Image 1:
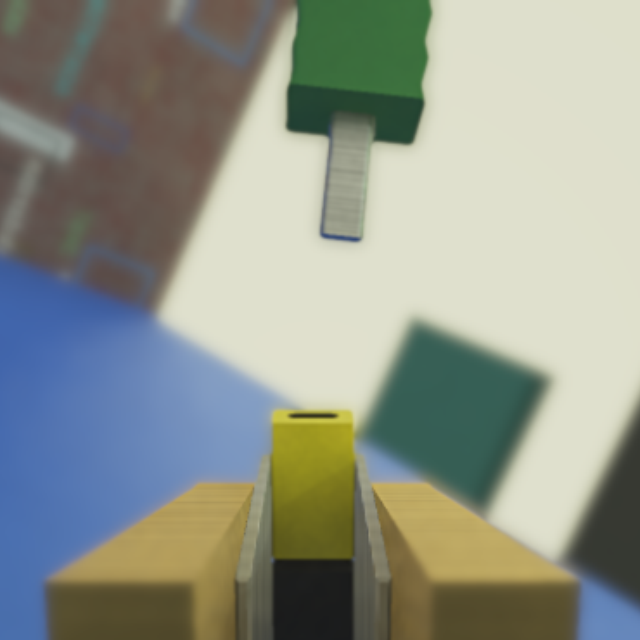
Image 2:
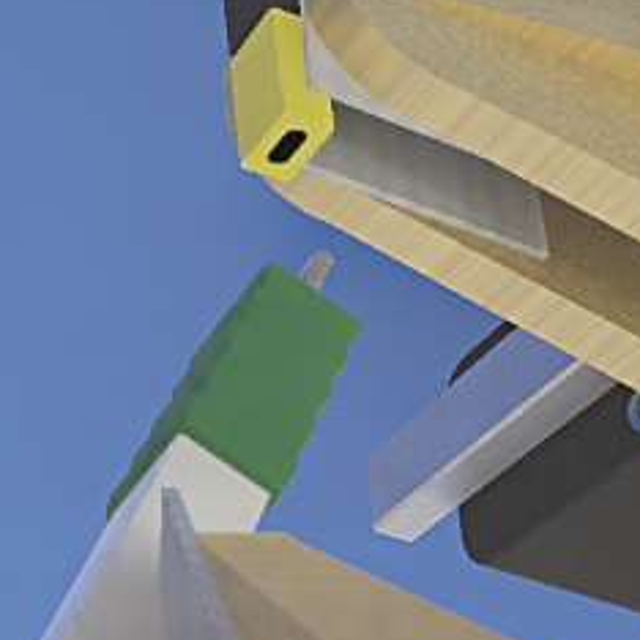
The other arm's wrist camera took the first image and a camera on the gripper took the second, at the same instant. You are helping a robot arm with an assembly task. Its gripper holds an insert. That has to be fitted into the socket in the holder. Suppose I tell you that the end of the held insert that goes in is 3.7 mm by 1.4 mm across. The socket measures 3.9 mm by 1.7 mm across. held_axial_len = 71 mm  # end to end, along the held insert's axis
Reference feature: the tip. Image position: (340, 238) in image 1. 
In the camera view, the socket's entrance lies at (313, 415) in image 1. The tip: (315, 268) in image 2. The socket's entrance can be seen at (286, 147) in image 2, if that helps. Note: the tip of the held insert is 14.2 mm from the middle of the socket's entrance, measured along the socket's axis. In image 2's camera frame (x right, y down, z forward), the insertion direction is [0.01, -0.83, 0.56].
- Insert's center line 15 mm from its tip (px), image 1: (357, 67)
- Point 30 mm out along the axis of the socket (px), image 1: (312, 21)
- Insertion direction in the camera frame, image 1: [0.00, 0.96, 0.27]
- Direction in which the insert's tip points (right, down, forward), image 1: [-0.10, 0.97, -0.22]
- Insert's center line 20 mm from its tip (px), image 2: (232, 424)
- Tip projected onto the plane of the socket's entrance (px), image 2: (295, 126)
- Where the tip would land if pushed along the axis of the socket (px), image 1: (339, 413)
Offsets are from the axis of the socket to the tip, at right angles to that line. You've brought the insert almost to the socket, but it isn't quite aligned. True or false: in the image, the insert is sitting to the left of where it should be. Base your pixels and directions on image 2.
False
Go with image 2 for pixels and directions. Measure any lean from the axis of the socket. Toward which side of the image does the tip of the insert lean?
Right
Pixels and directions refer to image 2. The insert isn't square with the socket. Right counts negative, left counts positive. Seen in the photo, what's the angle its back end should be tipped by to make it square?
-18.6°
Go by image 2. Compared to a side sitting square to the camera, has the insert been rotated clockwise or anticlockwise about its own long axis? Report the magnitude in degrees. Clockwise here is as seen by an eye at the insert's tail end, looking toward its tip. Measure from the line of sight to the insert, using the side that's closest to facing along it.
9.6 degrees clockwise
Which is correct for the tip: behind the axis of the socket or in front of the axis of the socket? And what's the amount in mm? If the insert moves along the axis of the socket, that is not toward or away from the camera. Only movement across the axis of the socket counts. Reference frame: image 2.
2.1 mm in front
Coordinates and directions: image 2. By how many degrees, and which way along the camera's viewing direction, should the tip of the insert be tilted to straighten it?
22.7° toward the camera
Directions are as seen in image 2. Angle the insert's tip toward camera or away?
toward
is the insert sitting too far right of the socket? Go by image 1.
yes
